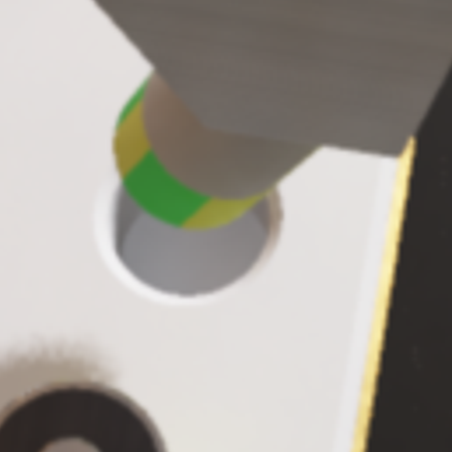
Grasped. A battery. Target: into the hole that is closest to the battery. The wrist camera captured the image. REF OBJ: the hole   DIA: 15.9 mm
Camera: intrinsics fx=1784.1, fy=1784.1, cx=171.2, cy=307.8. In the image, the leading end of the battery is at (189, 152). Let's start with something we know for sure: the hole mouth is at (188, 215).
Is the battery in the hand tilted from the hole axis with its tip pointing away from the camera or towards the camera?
away

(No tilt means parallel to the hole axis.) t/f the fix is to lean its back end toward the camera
false

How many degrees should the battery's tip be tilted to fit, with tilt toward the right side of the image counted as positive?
20°

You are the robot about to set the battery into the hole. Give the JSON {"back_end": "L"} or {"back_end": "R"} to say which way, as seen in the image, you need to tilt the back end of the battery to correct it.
{"back_end": "L"}
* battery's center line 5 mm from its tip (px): (206, 135)
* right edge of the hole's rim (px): (269, 202)
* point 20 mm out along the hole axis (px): (174, 131)
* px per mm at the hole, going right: 10.4

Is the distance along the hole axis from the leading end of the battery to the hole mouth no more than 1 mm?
no
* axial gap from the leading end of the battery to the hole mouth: 0.015 m
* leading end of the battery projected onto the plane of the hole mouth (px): (198, 212)
